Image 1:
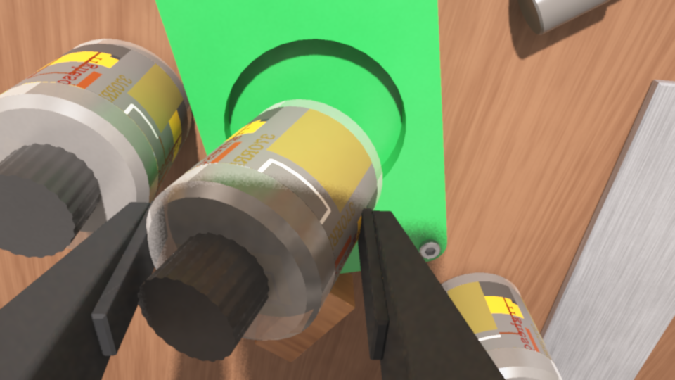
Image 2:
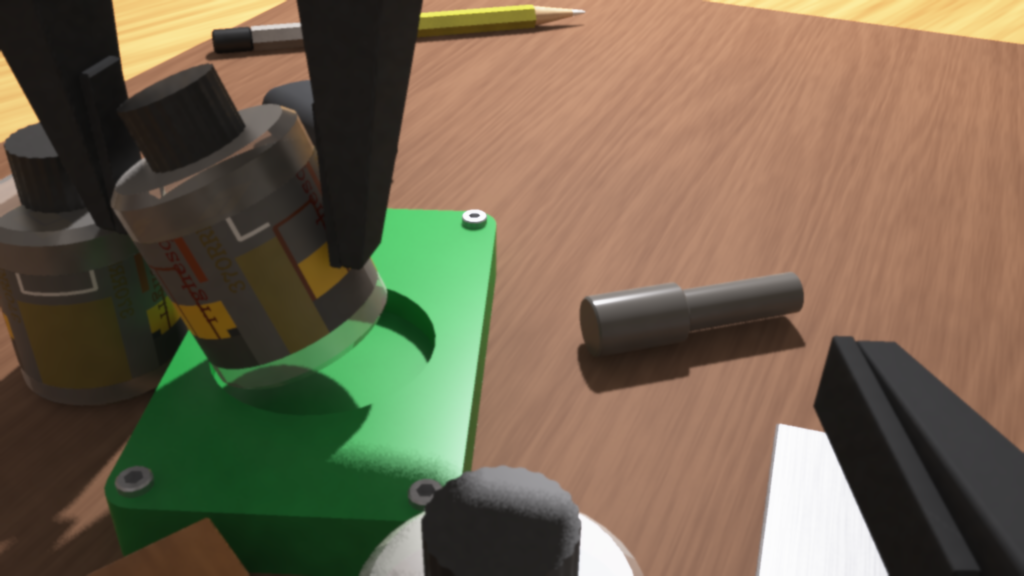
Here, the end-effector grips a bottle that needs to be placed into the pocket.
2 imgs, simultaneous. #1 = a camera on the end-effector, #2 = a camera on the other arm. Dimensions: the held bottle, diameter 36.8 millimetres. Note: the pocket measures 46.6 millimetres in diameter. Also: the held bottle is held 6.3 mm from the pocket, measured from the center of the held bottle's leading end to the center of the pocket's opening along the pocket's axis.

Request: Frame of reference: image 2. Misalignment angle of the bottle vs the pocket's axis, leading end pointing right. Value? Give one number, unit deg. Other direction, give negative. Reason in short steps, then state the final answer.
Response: Leading end at [306, 336]
50 mm back along its center line: [179, 112]
If it were straight, that would be at [276, 102]
The difference has a component of 100.4 px left
At about 5.89 px/mm, that's 100.4 / 5.89 = 17.0 mm
Its tail end leans asin(17.0 / 50) = 20° that way, so its leading end points right
Final answer: 20
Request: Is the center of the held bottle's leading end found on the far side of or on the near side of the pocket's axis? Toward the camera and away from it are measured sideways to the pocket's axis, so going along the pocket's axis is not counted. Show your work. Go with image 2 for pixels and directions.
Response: Image 2: leading end at [306, 336], pocket at [323, 342]
Image 1: leading end at [314, 165], pocket at [315, 130]
Let g be the gap along the axis, d the offset away from image 2's camera, and s the offset to the right in image 2
s ≈ -3.2 mm
In image 2 it looks 1.6 mm out along the axis: 0.81 g + 0.59 d + 0.01 s = 1.6
In image 1 it looks 8.8 mm out along the axis: 0.42 g - 0.81 d - 0.42 s = 8.8
Solving: g = 6.3 mm, d = -5.9 mm
Final answer: Near side
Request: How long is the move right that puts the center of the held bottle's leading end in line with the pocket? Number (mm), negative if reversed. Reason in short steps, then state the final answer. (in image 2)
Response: Leading end at [306, 336], pocket at [323, 342]
Gap along the axis ≈ 6.3 mm
Pushed straight in, it lands at [310, 361]
Its miss has a component of 16.0 px left
Scale that way ≈ 4.95 px/mm
Offset = 16.0 / 4.95 = 3.2 mm
Final answer: 3.2
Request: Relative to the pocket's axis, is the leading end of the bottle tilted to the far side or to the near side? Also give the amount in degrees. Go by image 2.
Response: 9 degrees to the near side
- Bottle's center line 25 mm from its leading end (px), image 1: [269, 220]
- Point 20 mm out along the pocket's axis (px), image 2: [314, 260]
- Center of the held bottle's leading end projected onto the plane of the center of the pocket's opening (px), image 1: [314, 154]
